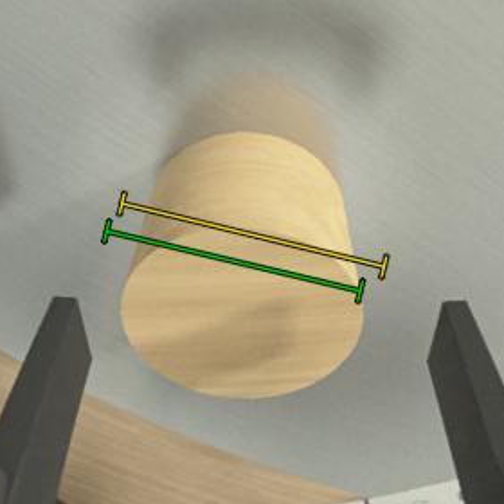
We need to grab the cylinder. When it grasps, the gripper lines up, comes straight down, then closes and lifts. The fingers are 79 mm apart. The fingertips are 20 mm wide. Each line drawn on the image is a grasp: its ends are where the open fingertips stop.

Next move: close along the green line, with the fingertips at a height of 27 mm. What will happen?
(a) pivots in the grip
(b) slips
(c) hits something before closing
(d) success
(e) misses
d
